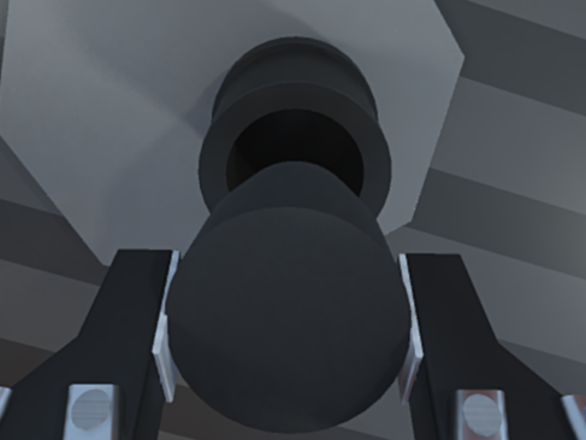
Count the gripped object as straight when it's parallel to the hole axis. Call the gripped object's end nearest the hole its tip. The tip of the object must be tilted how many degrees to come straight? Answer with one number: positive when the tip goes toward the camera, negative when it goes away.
+5°
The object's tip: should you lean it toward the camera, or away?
toward
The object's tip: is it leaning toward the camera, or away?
away
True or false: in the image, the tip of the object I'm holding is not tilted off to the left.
True
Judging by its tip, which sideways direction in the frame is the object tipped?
Right
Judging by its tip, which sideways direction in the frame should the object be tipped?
Left
